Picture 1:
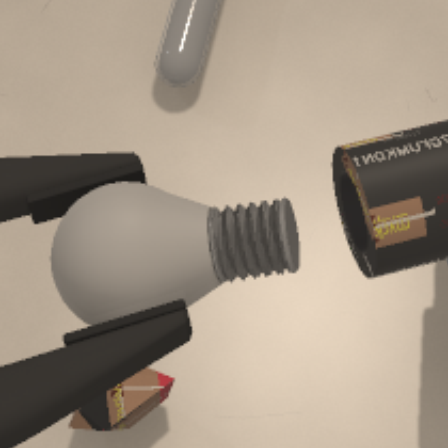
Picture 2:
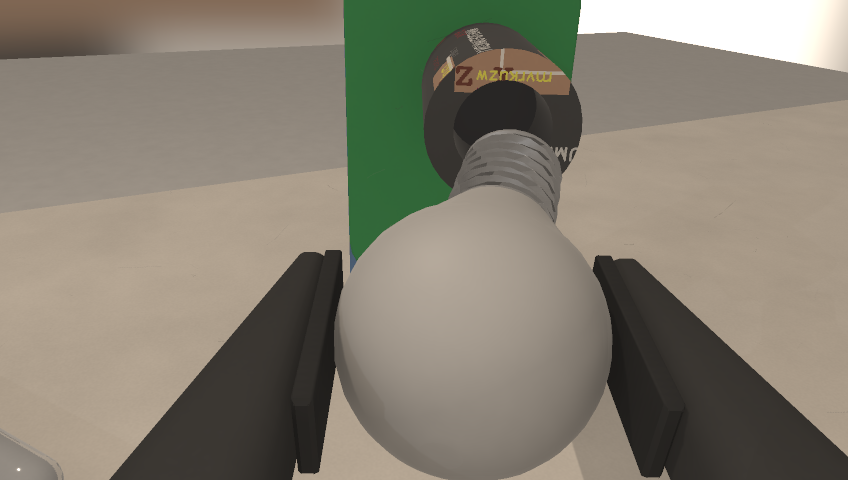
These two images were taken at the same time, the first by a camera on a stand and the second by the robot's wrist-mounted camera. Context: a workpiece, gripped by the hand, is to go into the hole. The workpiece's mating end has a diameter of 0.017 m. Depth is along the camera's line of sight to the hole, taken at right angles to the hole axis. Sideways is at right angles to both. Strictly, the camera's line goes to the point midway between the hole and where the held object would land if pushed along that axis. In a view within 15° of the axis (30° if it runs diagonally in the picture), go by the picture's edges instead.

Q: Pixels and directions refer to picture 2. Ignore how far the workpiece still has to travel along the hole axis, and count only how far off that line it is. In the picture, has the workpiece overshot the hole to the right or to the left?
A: It has overshot to the left.

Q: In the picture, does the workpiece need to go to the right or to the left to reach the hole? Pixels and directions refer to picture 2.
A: It needs to go to the right.

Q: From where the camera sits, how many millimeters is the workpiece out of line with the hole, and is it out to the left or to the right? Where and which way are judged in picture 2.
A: 1.4 mm, to the left

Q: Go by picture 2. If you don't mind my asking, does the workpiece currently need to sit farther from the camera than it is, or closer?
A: closer

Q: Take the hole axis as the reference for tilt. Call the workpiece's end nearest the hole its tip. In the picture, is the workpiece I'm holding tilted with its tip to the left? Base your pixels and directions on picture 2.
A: No

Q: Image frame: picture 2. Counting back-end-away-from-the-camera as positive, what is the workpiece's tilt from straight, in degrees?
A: 7 degrees

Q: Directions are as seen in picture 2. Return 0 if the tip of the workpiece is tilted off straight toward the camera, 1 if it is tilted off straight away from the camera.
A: 0
